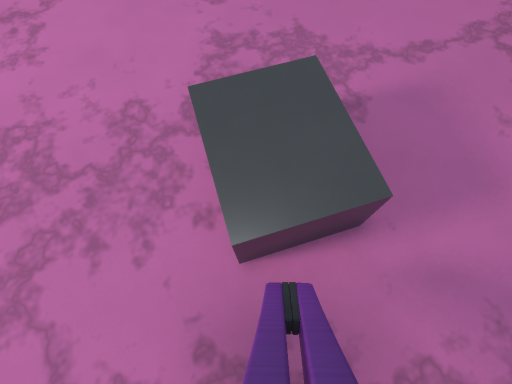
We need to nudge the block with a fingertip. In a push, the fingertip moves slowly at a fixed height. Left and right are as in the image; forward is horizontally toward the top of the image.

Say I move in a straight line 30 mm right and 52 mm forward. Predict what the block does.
It slides, and turns counterclockwise by about 25° (seen from above).

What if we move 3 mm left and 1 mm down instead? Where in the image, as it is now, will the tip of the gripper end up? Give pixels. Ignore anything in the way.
(279, 288)

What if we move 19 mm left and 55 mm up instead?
(211, 264)
